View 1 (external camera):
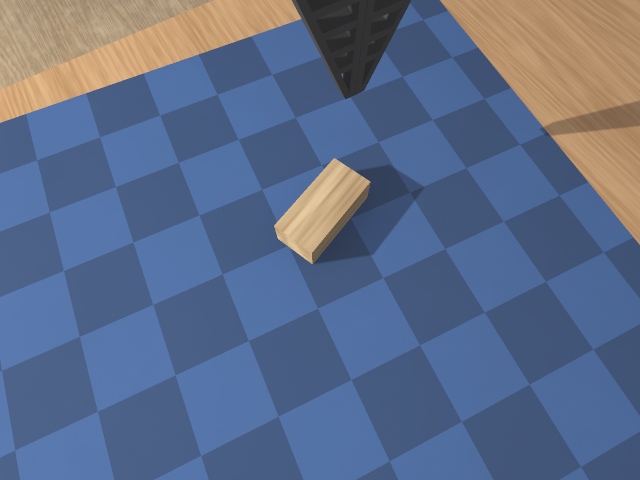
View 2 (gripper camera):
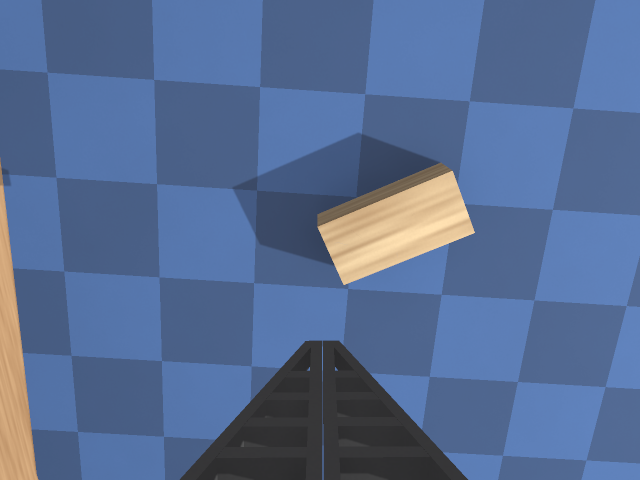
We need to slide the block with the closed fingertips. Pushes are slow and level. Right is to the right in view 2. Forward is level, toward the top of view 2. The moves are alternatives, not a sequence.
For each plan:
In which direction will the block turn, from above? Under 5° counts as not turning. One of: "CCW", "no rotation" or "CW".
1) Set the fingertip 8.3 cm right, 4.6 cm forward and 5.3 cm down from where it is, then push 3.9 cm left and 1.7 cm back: no rotation
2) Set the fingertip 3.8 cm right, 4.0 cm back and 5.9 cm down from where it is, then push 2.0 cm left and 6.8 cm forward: CW
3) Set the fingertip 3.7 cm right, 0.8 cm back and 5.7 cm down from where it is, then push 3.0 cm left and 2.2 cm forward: CW
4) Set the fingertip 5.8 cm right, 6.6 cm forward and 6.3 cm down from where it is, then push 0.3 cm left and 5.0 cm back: CW
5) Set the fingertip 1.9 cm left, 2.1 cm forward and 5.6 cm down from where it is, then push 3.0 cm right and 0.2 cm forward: no rotation
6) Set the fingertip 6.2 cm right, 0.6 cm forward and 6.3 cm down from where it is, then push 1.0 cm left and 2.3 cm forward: CCW
